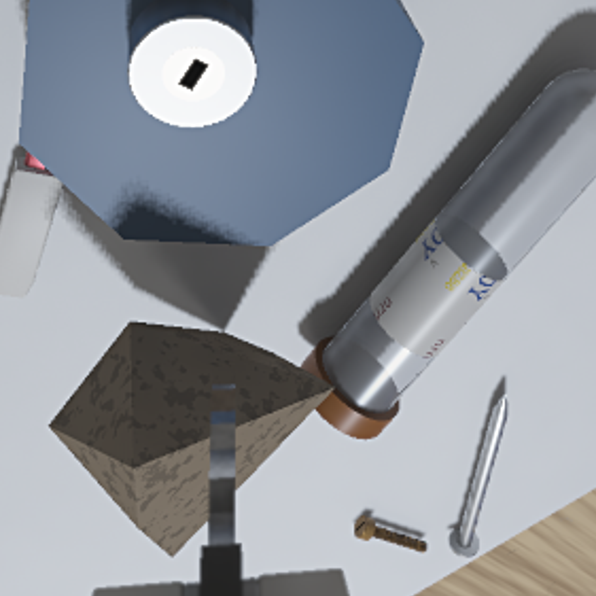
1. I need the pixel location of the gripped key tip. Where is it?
[223, 390]
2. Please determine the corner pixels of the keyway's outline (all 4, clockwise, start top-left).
[195, 57], [210, 64], [192, 91], [177, 84]
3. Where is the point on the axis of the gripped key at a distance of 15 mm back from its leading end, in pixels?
[222, 490]
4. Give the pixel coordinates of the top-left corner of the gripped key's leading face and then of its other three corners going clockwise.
[212, 385], [234, 384], [234, 396], [212, 397]
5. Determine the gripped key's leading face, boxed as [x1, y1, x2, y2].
[212, 384, 234, 397]
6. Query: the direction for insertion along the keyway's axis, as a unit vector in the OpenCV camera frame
[-0.23, -0.47, 0.85]
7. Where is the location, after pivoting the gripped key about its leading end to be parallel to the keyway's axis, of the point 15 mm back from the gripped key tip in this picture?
[233, 495]
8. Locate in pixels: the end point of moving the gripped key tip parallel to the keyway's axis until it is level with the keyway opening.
[192, 60]
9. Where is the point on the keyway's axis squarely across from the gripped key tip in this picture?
[225, 408]
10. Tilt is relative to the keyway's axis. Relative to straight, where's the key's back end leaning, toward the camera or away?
It's leaning toward the camera.
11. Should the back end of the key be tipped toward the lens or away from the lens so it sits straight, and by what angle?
Away from the lens, 4°
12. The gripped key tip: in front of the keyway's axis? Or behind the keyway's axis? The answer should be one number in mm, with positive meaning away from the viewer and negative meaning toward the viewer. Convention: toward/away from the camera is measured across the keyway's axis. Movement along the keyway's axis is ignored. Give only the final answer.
-3.1
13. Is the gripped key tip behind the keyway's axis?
no
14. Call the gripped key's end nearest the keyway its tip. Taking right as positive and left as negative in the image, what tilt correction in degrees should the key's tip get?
-4°
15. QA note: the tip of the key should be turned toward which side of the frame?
Left
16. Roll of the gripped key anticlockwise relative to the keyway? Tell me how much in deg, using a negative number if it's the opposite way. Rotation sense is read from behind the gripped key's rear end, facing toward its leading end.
+31
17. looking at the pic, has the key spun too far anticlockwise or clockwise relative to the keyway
anticlockwise
